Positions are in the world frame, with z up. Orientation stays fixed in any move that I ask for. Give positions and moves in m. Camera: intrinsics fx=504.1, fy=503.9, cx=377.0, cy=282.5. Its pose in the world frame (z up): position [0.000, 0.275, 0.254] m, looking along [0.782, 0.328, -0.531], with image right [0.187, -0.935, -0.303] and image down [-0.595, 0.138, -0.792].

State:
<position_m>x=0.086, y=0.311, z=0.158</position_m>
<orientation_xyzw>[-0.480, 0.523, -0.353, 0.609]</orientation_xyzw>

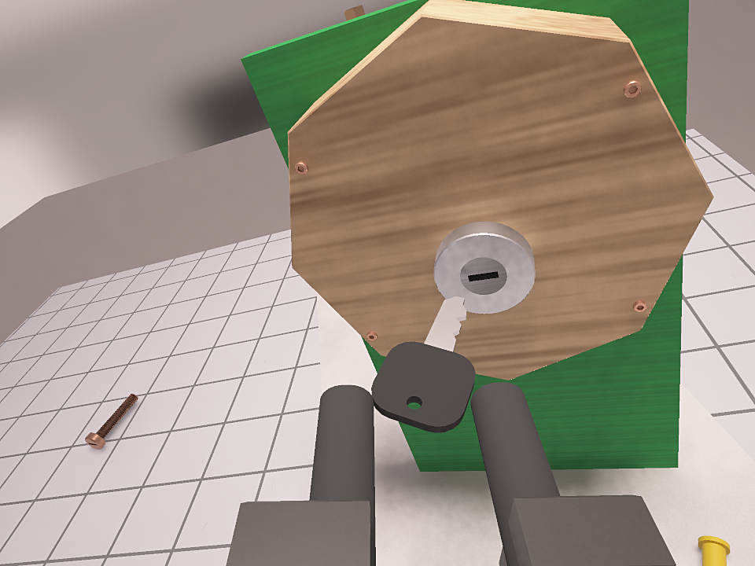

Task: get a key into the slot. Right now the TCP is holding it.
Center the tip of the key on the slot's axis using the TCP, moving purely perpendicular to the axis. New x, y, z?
x=0.086, y=0.304, z=0.160

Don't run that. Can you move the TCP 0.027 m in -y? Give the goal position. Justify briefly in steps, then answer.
Now at x=0.086, y=0.311, z=0.158
Move by x=0.000, y=-0.027, z=0.000
x: 0.086 + 0.000 = 0.086
y: 0.311 - 0.027 = 0.284
z: 0.158 + 0.000 = 0.158
So: x=0.086, y=0.284, z=0.158
